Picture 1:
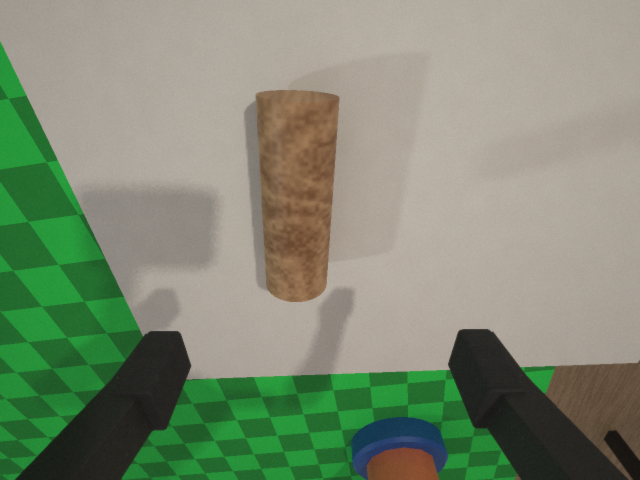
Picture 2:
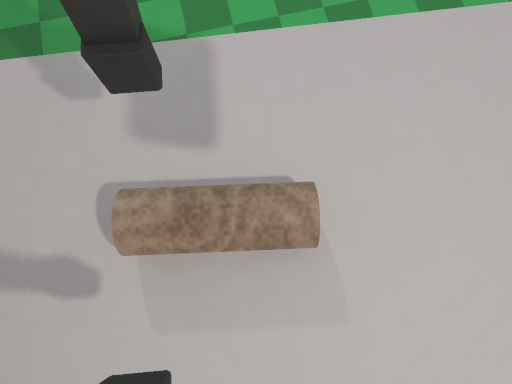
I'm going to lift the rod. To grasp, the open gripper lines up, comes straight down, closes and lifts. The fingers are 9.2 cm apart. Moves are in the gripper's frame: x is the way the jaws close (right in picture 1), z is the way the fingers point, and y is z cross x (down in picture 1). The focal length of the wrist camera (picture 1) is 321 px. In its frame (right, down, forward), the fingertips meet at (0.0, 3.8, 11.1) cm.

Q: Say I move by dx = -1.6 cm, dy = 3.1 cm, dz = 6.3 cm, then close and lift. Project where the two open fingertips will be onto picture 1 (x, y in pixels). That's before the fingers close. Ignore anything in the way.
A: (208, 295) and (371, 295)

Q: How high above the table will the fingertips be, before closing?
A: 3.0 cm

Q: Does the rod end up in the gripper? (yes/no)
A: no

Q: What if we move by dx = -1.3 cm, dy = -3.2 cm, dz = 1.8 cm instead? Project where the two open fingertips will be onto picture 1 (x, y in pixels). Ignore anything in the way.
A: (146, 243) and (416, 242)

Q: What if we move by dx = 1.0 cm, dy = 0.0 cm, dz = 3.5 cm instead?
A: (236, 284) and (445, 283)
